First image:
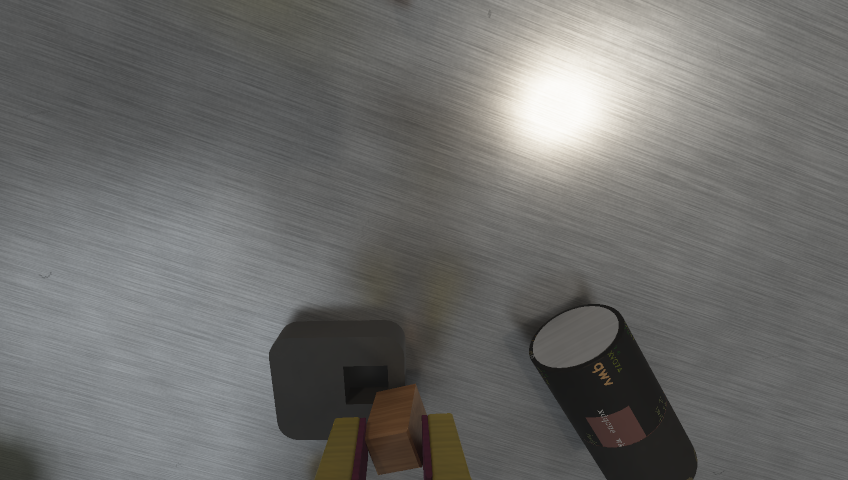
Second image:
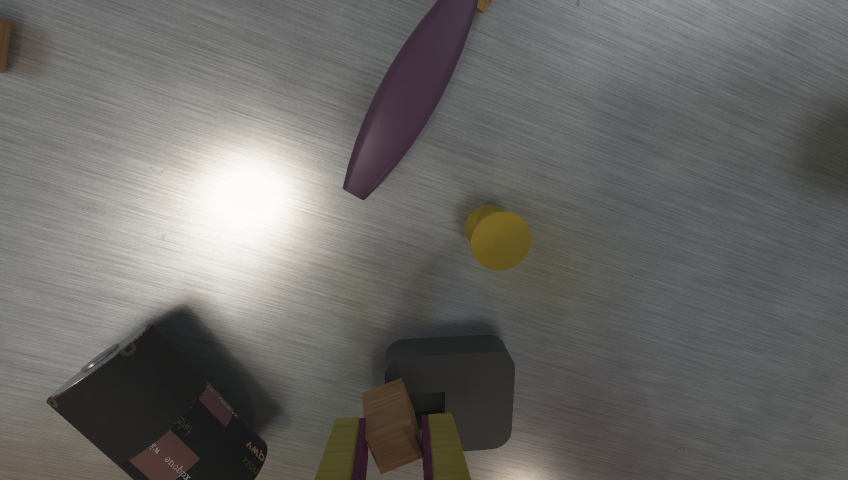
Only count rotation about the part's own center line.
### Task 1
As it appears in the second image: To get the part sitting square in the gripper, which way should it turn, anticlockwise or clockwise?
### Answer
clockwise
